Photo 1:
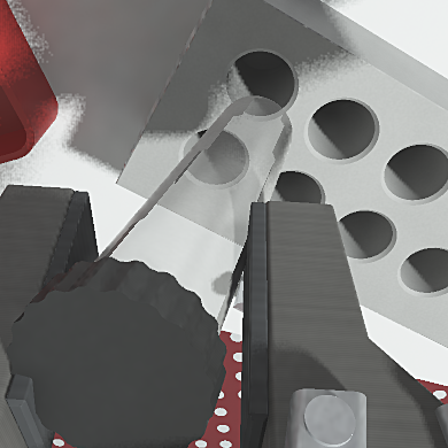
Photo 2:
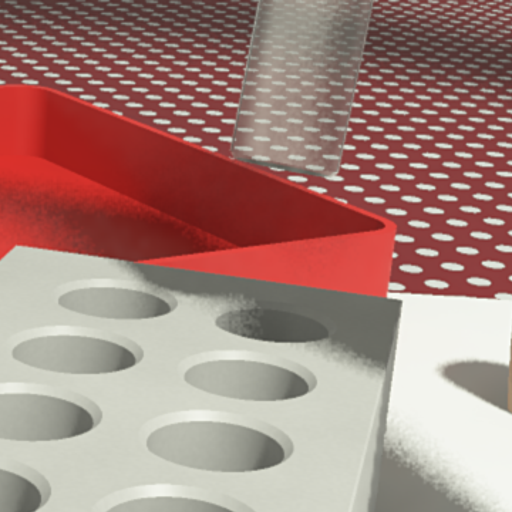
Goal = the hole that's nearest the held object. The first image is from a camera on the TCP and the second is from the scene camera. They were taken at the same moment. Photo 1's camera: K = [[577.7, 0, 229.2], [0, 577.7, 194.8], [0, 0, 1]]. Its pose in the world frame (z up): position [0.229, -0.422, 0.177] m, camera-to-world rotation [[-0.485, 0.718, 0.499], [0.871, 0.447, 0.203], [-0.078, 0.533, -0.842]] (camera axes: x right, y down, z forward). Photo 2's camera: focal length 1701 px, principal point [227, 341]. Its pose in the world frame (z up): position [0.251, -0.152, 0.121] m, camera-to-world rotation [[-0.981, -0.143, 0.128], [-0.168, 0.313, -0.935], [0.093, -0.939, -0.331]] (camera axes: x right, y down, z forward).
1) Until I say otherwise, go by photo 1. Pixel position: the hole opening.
[260, 86]
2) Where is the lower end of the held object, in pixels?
[255, 131]
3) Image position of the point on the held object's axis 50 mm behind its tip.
[195, 232]
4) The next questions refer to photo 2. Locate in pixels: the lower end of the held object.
[282, 167]
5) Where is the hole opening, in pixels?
[272, 321]
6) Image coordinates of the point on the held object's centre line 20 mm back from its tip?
[309, 33]
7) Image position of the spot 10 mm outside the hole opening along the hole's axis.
[279, 258]
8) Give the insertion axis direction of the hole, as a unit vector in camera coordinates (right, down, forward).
[-0.09, 0.94, 0.33]
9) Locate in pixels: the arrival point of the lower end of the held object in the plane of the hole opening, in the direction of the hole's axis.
[266, 320]
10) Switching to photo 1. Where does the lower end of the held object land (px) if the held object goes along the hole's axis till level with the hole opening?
[259, 89]
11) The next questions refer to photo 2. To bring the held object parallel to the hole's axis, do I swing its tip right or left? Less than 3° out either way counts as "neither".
Right
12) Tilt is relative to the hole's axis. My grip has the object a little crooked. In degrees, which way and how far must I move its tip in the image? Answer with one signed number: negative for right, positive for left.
-5.2°
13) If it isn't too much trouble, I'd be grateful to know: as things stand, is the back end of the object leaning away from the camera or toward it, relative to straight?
Away
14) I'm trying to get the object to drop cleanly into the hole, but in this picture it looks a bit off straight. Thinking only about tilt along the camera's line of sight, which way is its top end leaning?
Away from the camera
